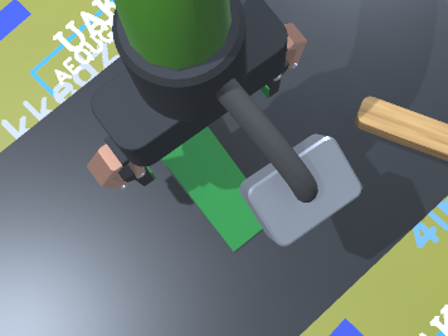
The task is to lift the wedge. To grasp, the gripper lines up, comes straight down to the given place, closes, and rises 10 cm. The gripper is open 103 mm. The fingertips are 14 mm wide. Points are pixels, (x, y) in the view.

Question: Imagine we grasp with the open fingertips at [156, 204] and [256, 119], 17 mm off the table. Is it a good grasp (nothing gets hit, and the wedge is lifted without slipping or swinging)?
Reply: Yes
